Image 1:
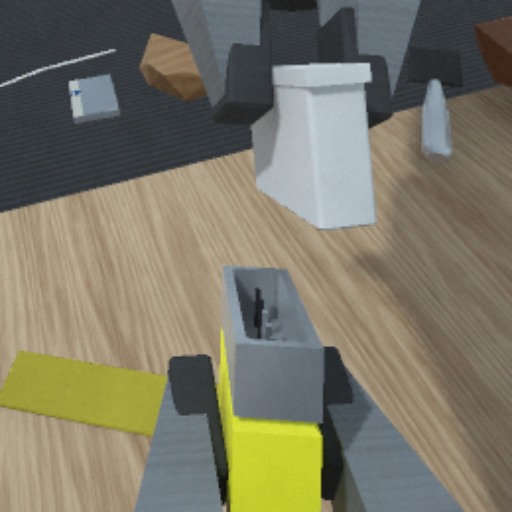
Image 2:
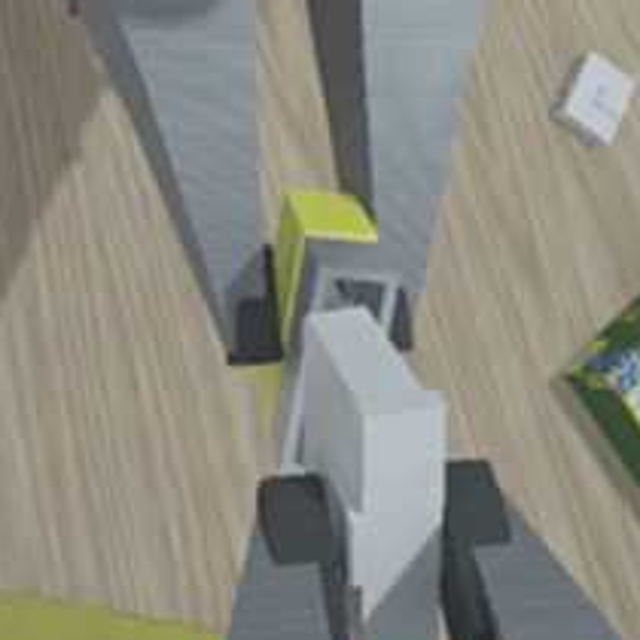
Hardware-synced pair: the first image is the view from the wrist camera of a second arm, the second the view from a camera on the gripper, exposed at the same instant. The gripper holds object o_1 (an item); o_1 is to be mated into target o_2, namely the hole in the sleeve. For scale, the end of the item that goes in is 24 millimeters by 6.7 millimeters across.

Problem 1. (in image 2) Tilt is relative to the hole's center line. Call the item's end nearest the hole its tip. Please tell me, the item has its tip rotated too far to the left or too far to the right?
Too far to the left.

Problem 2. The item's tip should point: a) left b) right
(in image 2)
b

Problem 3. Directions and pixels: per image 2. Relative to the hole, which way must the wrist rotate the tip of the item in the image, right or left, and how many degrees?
Right, 6 degrees

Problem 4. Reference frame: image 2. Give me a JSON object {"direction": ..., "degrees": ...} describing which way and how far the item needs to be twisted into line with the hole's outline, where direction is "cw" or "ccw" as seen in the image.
{"direction": "cw", "degrees": 11}

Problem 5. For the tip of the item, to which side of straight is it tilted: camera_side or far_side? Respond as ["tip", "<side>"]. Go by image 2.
["tip", "camera_side"]

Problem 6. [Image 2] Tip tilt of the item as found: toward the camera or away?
As found, the tip is tilted 3° toward the camera.

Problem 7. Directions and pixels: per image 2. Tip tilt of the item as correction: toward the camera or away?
As correction, the tip should be tilted 3° away from the camera.

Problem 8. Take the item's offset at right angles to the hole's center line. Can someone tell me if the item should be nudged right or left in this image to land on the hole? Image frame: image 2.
It should be nudged right.

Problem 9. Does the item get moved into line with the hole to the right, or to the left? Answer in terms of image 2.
right

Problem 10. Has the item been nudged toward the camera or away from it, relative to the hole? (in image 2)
Toward it

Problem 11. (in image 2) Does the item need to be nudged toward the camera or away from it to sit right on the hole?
Away from it

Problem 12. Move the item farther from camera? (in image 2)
Yes
